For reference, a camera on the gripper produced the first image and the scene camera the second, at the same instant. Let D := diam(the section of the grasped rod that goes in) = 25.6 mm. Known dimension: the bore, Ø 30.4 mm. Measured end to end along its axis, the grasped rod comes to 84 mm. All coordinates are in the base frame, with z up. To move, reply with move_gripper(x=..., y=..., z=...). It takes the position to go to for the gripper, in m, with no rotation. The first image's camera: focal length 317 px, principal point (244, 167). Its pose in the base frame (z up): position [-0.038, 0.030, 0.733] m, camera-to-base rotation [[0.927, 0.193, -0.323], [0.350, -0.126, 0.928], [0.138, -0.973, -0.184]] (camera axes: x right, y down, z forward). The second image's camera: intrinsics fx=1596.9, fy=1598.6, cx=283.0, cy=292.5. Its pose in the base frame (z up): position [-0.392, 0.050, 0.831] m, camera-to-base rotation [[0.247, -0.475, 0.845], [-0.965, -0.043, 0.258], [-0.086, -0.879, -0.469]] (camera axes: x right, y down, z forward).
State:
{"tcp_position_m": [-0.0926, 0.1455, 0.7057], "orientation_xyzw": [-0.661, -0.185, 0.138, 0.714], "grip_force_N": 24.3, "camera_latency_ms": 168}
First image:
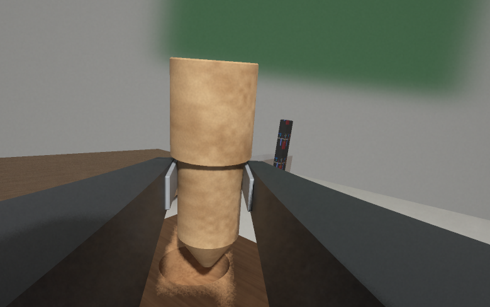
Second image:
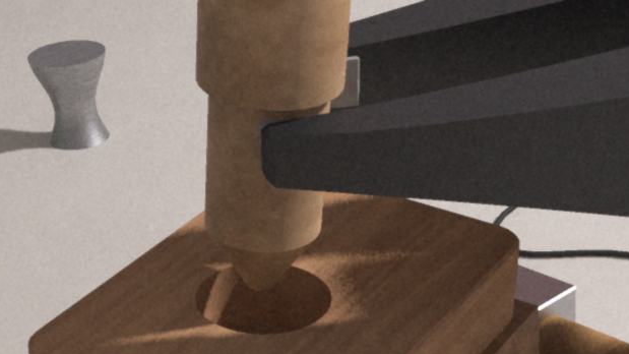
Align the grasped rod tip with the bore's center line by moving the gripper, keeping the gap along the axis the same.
move_gripper(x=-0.0975, y=0.1433, z=0.7053)
